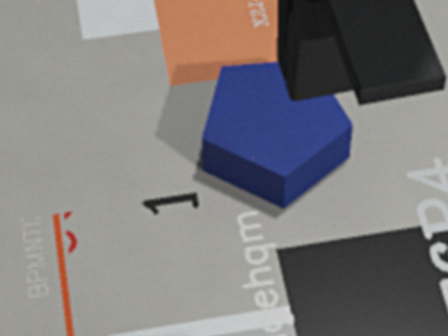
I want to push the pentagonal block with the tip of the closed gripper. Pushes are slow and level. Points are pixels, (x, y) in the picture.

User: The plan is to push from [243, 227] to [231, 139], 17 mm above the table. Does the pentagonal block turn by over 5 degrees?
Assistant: Yes.
